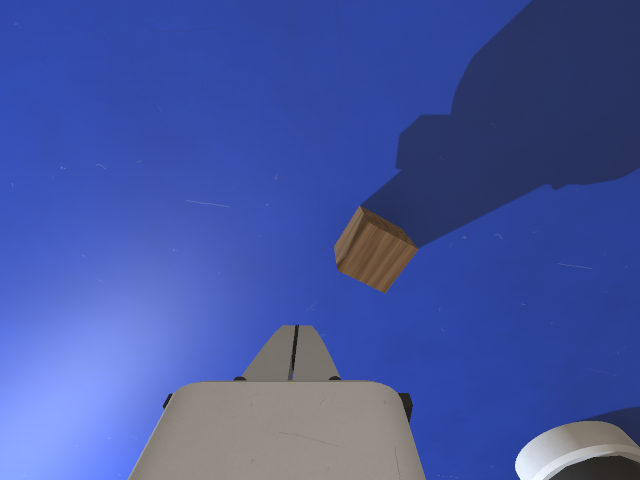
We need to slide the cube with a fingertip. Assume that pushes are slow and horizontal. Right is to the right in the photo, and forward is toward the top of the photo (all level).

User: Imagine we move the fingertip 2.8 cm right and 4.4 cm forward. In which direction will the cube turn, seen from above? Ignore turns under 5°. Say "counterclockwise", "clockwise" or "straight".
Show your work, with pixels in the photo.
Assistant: The push goes from (297, 330) to (352, 257).
In the photo, it goes mostly up.
The center of mass is at (371, 247). Projected to the push's height, it's at (375, 254).
The push's line passes left of the center of mass.
Pushing up, left of the center of mass, turns it clockwise.
Answer: clockwise
